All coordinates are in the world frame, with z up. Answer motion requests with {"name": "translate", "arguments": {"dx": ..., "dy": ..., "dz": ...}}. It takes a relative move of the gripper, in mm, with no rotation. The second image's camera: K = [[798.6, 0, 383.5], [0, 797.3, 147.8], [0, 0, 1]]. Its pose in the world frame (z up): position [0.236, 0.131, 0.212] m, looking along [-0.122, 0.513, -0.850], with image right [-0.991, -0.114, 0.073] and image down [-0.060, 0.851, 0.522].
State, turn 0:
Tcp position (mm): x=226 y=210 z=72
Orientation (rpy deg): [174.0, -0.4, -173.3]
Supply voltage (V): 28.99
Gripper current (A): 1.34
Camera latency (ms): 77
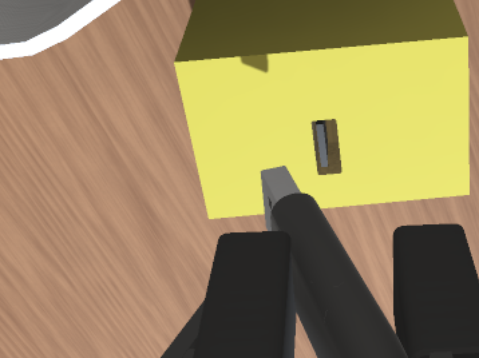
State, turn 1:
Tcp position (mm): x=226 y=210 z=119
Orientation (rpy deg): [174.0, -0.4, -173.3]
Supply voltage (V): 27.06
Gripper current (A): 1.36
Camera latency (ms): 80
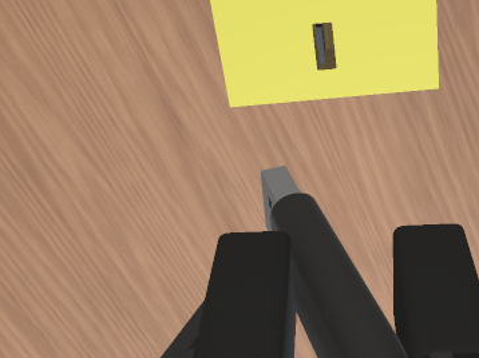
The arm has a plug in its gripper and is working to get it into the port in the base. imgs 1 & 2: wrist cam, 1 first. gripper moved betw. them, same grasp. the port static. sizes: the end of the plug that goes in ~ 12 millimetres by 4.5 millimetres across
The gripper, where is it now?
x=226 y=210 z=119
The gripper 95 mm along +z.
{"name": "translate", "arguments": {"dx": 0, "dy": 0, "dz": 95}}
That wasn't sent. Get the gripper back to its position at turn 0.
{"name": "translate", "arguments": {"dx": 0, "dy": 0, "dz": -47}}
